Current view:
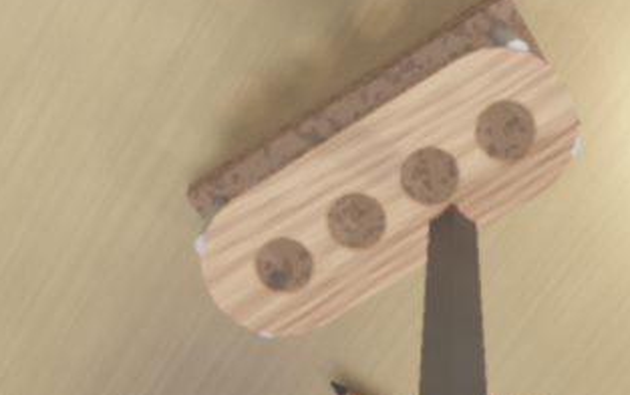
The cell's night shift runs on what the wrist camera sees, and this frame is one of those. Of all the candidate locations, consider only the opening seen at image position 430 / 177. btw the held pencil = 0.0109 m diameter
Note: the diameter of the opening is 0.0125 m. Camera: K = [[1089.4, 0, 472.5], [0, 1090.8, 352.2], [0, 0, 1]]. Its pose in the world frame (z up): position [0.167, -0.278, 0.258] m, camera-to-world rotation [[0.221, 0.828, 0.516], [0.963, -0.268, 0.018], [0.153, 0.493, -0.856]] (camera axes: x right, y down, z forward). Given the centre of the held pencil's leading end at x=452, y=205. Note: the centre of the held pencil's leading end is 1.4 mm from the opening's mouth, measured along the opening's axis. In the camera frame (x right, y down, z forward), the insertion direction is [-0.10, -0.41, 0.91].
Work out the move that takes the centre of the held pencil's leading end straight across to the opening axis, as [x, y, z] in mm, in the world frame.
[-6.7, -3.0, -0.8]

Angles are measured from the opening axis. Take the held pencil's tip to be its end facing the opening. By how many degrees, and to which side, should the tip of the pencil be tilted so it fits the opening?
5° to the left

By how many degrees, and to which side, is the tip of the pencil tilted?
5° to the right

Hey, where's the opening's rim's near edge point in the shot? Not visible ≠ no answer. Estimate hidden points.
x=422, y=148

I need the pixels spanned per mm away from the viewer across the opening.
4.6

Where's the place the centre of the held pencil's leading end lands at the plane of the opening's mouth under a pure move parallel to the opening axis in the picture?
x=451, y=203

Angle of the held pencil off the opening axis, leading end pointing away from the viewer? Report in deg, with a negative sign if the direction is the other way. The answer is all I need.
-1

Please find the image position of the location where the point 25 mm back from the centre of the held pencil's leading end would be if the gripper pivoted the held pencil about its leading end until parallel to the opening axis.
x=462, y=243

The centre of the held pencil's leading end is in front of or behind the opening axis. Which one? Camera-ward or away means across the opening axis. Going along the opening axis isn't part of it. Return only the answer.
Behind

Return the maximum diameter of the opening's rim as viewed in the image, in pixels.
59

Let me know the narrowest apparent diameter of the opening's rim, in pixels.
57

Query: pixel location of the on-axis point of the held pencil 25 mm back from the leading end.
x=452, y=246

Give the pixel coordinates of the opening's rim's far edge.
x=437, y=204

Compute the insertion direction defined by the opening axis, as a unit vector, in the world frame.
[0.11, 0.03, -0.99]

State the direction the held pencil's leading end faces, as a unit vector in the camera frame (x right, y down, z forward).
[-0.02, -0.44, 0.90]
